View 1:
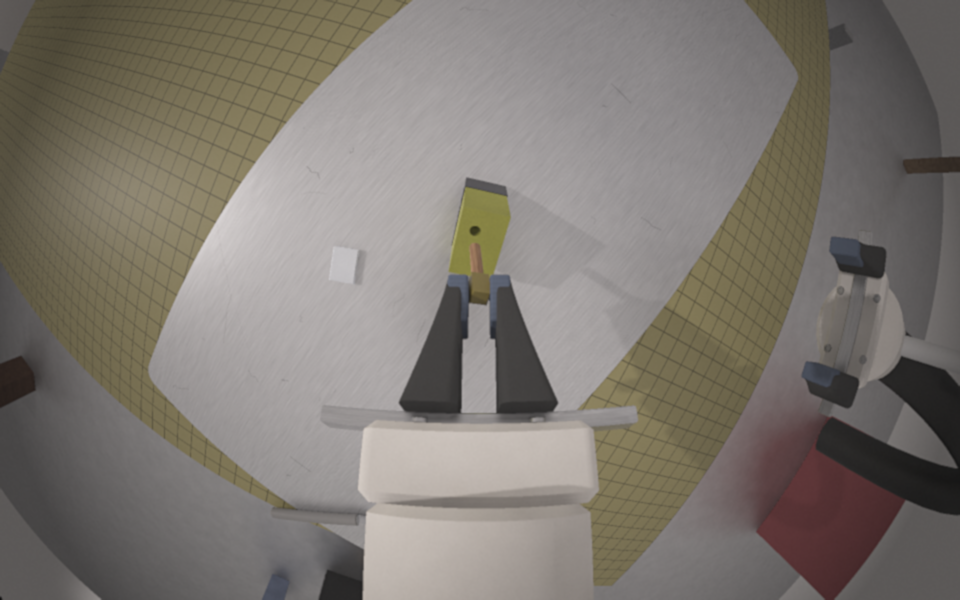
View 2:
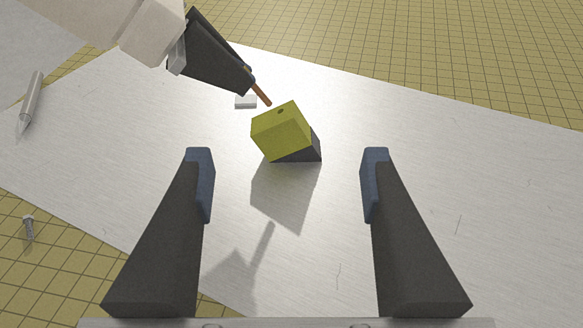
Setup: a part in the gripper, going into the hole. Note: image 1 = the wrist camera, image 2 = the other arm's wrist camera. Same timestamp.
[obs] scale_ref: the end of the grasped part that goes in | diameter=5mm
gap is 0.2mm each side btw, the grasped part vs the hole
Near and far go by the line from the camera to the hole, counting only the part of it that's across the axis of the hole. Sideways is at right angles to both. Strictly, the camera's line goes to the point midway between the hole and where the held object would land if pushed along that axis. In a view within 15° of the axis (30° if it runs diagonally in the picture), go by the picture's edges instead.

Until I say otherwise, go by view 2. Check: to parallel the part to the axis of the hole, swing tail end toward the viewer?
No
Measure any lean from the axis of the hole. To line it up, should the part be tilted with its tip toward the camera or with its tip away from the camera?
Tilt it 3° with its tip toward the camera.
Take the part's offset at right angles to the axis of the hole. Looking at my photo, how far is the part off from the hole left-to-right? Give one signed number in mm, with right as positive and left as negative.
-4 mm
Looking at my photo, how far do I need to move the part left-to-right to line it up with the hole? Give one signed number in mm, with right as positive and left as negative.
+4 mm
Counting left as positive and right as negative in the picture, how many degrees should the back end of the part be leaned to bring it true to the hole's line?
-5°
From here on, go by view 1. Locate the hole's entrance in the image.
[475, 230]
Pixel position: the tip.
[474, 246]
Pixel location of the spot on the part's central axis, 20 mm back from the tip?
[477, 273]
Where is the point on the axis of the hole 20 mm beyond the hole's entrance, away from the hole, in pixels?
[474, 251]
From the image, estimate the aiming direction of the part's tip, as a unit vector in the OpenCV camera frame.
[-0.07, -0.64, 0.77]
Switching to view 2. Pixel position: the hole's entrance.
[280, 111]
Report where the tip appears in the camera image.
[270, 104]
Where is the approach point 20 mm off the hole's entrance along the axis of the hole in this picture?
[266, 90]
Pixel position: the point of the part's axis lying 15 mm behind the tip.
[258, 91]
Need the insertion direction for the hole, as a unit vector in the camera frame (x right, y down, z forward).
[0.47, 0.64, 0.61]
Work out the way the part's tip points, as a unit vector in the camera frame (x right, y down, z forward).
[0.52, 0.55, 0.65]
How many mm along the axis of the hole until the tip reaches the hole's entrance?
9 mm
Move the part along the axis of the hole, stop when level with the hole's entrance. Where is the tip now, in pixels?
[276, 113]
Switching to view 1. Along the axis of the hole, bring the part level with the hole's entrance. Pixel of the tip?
[475, 238]
